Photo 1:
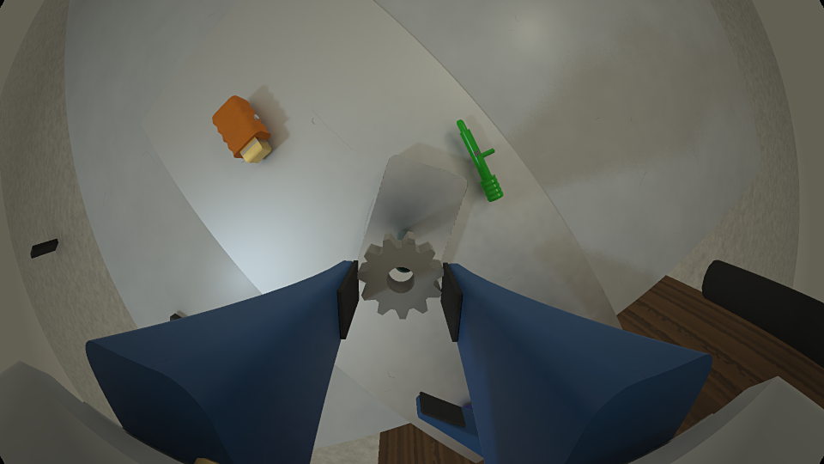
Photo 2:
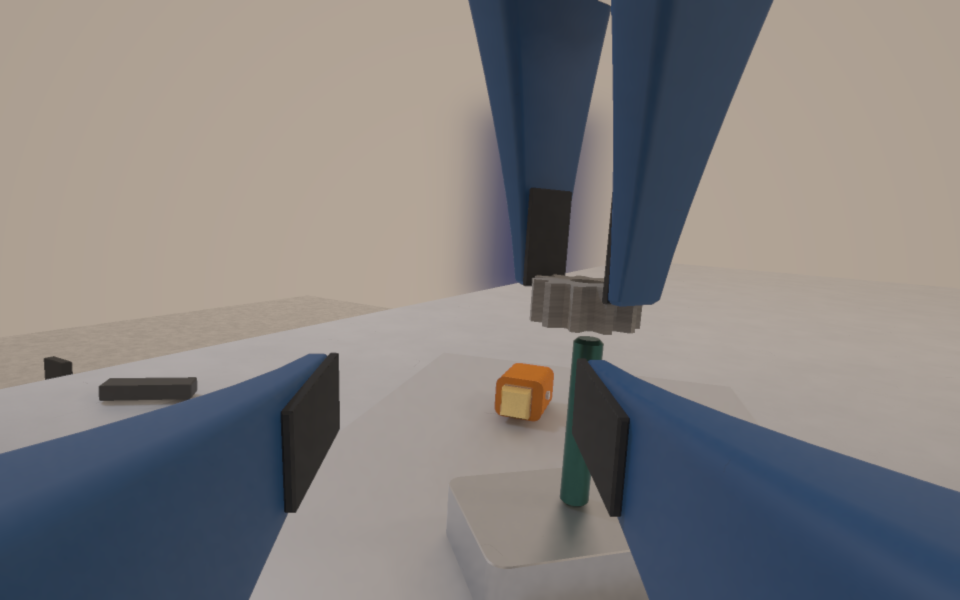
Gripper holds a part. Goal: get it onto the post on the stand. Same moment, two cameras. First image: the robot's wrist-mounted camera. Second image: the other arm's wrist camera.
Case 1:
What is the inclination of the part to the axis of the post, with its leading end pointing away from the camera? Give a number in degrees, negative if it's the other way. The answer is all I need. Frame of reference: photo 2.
0
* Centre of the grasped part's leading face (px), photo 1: (401, 269)
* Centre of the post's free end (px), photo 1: (404, 263)
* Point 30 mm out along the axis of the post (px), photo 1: (405, 288)
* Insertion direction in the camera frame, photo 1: [-0.03, -0.19, 0.98]
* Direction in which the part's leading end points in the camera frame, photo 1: [-0.03, -0.19, 0.98]
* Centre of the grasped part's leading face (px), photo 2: (583, 323)
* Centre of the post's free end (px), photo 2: (588, 338)
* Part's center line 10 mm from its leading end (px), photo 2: (586, 292)
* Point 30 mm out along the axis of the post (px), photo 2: (597, 245)
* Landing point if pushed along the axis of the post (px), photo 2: (582, 337)
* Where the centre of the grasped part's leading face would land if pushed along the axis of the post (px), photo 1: (401, 266)
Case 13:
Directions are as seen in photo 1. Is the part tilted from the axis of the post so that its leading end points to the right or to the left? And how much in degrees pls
0 degrees
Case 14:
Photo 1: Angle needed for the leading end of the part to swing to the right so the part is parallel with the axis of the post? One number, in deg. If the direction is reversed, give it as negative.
0
